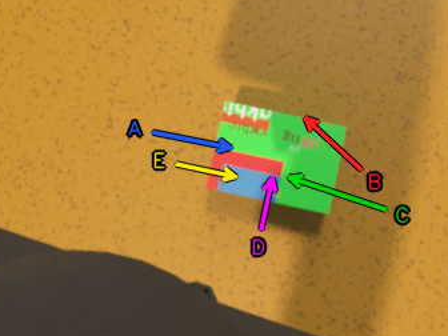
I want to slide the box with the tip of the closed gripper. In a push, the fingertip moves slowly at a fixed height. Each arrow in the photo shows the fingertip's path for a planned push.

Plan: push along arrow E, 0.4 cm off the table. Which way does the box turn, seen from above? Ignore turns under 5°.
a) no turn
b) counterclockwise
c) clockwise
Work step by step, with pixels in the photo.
The push goes from (177, 164) to (235, 176).
In the photo, it goes mostly right.
The center of mass is at (277, 157).
The push's line passes below the center of mass.
Pushing right, below the center of mass, turns it counterclockwise.
Answer: b
